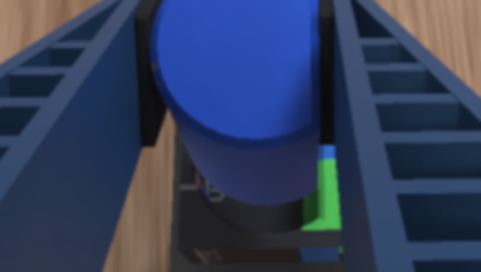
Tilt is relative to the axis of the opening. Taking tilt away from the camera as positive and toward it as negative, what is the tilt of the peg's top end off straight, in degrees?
-2°

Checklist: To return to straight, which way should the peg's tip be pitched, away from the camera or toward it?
The tip should be pitched 2° toward the camera.

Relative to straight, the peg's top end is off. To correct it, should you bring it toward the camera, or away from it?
away

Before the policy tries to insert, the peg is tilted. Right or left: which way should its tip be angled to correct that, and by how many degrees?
Right, 2 degrees

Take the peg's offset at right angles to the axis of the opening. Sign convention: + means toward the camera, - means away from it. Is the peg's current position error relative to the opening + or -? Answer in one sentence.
The error is -.

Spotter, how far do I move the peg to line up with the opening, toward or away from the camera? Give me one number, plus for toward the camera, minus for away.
+1.2 mm
